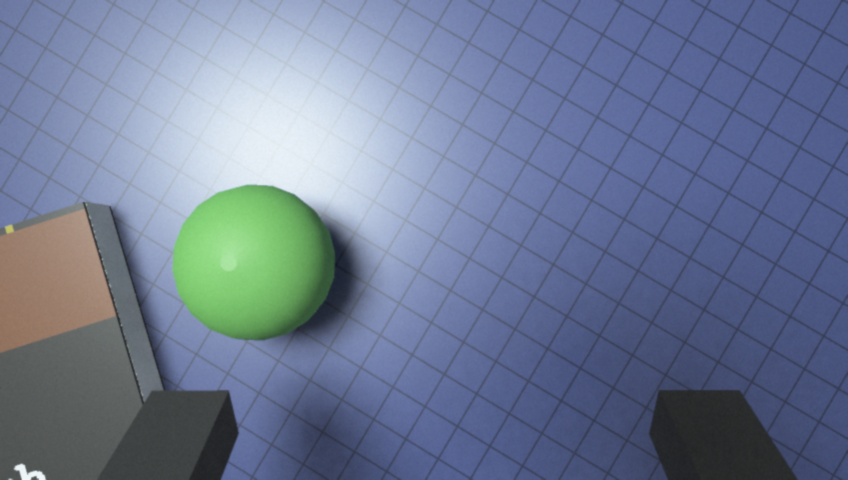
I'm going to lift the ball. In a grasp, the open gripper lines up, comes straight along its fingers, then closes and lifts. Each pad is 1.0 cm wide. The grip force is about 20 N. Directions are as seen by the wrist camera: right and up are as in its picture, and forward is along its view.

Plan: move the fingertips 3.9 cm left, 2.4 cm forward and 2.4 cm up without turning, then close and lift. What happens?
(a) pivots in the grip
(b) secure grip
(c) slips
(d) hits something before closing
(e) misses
b

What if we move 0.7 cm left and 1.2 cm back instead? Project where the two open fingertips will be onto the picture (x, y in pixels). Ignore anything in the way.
(166, 427) and (636, 427)

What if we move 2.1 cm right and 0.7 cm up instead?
(354, 364) and (769, 363)
